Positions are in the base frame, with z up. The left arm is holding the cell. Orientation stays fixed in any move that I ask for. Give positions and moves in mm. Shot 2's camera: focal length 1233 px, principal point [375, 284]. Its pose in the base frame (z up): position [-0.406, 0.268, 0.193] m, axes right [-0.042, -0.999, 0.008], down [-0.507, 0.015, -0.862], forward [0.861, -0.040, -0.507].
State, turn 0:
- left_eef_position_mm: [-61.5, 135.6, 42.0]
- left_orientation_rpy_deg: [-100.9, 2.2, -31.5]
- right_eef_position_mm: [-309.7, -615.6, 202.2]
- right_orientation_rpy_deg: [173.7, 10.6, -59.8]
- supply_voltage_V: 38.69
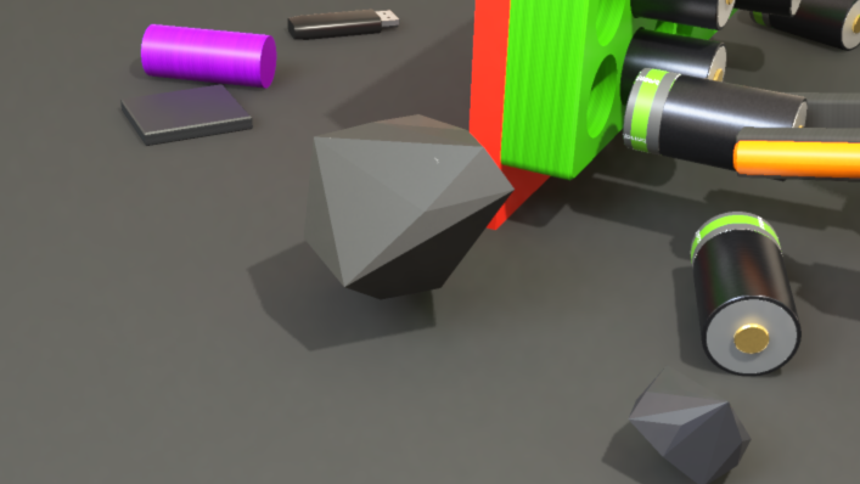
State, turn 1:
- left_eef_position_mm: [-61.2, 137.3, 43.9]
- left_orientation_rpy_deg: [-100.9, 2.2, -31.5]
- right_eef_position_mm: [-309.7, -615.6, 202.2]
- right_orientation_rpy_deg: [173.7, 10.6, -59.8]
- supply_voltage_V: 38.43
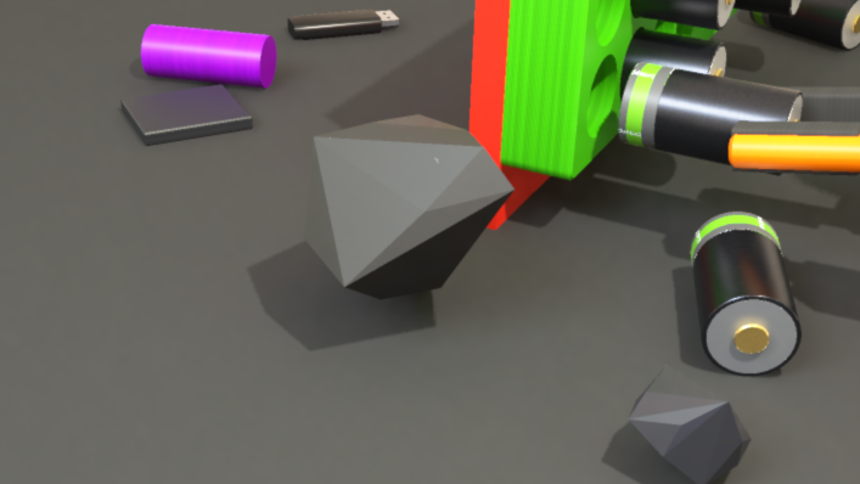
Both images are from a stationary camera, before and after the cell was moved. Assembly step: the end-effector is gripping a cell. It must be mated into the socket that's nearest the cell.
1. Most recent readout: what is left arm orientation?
[-100.9, 2.2, -31.5]
